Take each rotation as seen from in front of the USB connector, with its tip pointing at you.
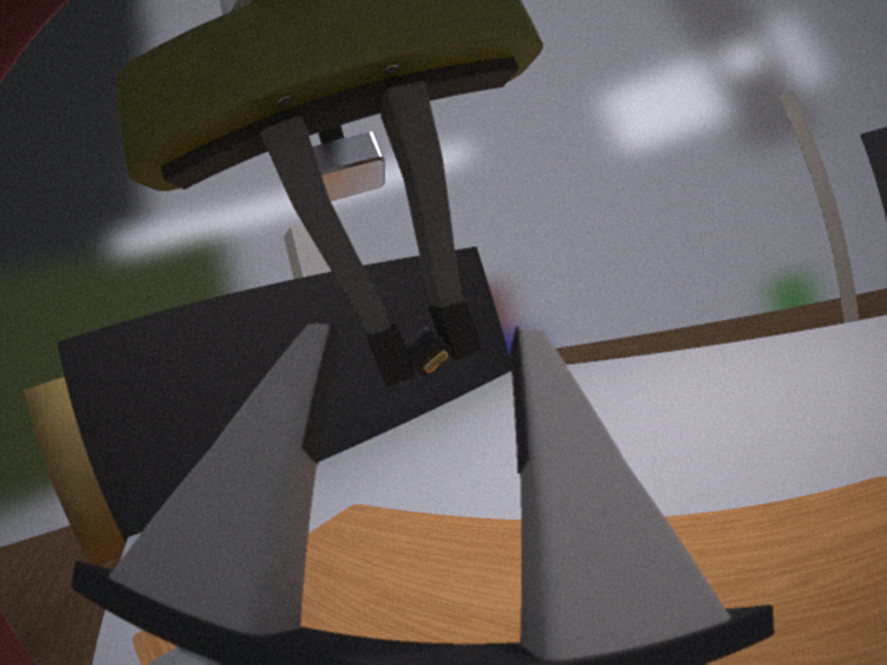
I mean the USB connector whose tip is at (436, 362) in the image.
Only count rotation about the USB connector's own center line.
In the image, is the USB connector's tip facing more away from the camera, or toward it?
Toward
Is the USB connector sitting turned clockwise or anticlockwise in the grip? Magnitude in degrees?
Anticlockwise, 21 degrees
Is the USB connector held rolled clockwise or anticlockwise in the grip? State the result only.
Anticlockwise
